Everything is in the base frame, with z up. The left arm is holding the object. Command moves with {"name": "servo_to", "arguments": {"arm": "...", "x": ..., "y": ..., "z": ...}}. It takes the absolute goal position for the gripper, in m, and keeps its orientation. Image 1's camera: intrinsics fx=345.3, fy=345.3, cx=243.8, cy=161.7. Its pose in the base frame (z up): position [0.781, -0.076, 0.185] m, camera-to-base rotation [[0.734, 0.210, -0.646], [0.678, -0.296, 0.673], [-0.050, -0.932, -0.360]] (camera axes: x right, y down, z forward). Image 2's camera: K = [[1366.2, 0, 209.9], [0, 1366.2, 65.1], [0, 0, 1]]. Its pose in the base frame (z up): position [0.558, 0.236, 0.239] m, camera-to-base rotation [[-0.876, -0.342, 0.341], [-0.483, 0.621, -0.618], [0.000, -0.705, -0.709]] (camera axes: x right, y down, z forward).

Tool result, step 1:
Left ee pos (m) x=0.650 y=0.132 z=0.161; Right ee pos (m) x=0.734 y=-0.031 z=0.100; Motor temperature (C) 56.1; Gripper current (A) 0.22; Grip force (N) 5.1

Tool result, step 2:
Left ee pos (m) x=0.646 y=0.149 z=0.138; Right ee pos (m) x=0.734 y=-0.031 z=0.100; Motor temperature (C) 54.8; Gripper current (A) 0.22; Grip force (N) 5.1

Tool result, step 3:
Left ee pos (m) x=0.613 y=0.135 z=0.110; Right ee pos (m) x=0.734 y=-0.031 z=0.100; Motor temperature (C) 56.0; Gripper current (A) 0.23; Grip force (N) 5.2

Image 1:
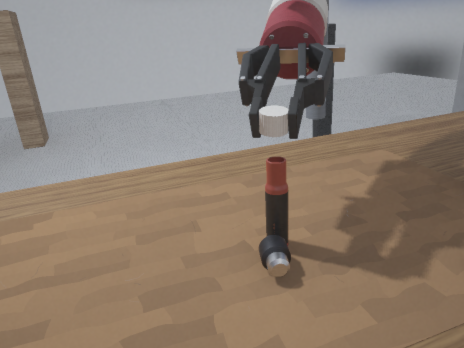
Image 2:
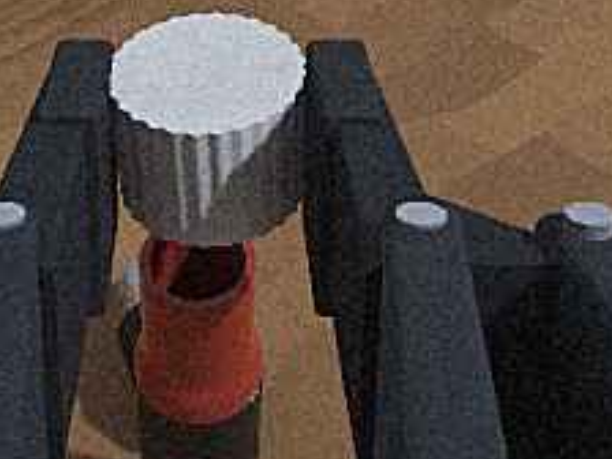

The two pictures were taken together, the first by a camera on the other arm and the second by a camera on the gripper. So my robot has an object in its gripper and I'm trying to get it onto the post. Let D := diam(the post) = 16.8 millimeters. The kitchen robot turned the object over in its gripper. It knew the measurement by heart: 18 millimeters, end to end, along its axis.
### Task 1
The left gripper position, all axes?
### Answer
x=0.613 y=0.135 z=0.110
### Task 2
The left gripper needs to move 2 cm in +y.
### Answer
{"name": "servo_to", "arguments": {"arm": "left", "x": 0.613, "y": 0.155, "z": 0.110}}
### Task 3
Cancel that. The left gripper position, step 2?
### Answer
x=0.646 y=0.149 z=0.138
